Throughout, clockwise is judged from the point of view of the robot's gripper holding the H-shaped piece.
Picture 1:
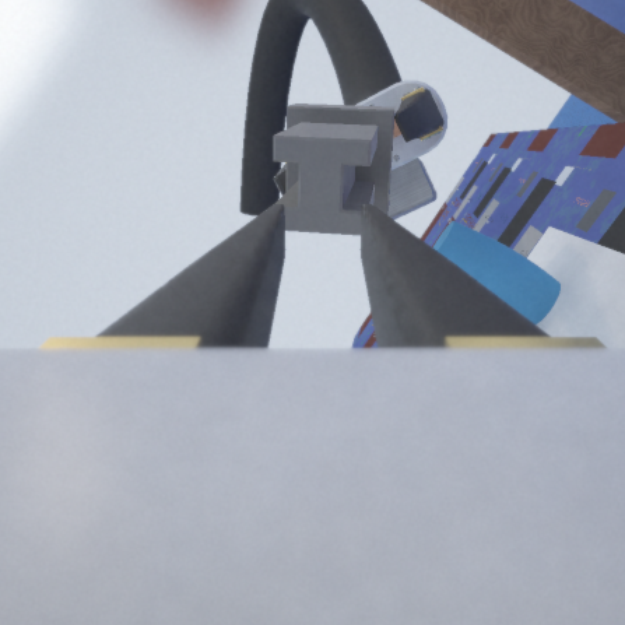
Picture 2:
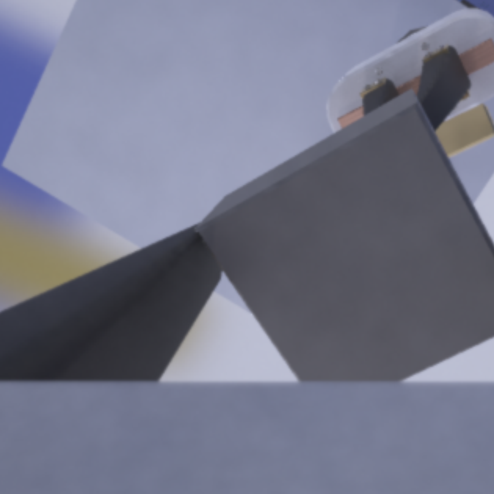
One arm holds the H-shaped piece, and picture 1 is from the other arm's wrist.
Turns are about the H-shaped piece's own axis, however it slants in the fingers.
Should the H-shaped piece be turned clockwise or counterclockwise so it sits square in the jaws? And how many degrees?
Clockwise, 30°

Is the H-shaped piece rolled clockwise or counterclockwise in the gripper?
Counterclockwise
